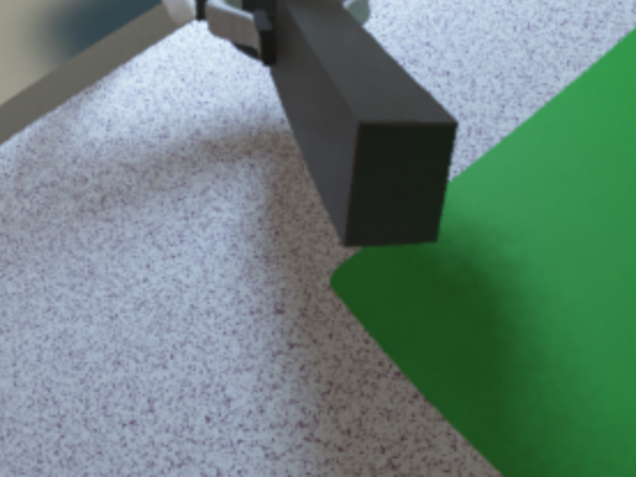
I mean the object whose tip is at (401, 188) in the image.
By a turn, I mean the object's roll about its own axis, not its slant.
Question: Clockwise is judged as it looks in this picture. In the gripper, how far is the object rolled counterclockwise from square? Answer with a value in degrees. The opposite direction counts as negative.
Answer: -11.1
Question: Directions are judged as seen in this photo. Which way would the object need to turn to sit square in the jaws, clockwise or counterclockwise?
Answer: counterclockwise
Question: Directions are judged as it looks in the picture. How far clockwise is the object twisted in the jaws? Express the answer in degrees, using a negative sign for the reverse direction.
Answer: 11.1
